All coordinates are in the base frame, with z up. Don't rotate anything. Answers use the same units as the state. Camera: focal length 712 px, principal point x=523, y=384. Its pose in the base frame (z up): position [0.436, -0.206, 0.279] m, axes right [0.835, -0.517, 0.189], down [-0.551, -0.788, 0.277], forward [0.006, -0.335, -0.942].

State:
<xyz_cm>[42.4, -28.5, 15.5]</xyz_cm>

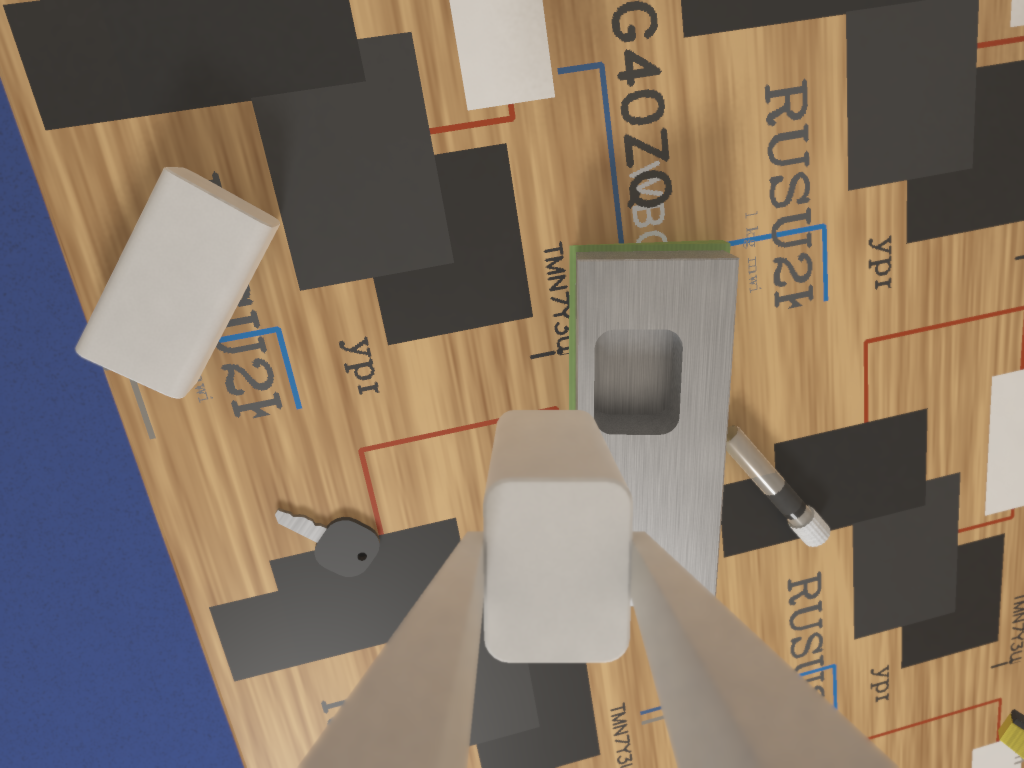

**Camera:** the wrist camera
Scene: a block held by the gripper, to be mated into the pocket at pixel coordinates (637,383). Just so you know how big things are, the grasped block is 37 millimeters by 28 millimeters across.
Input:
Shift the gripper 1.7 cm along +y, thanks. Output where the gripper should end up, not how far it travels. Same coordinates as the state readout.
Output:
[42.4, -26.8, 15.5]
